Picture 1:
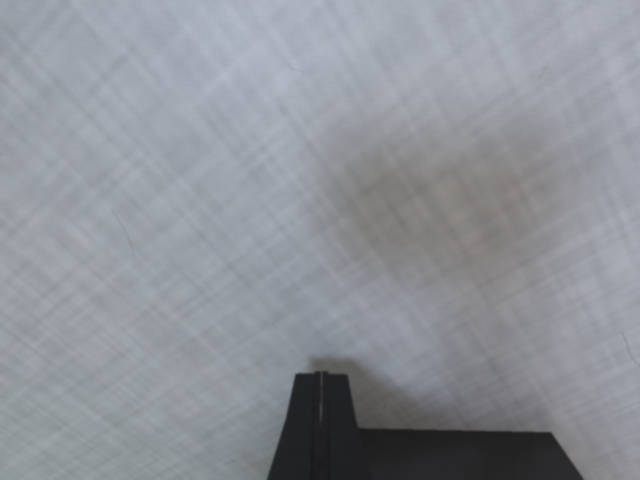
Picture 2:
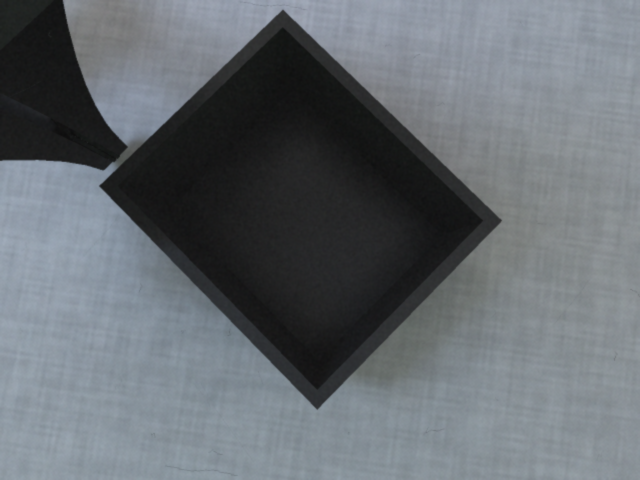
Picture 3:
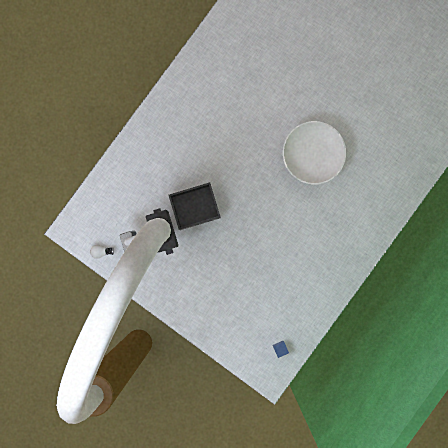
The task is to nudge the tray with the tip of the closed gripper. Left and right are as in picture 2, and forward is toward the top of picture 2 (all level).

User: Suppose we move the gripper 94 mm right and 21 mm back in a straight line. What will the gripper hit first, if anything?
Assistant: The tray
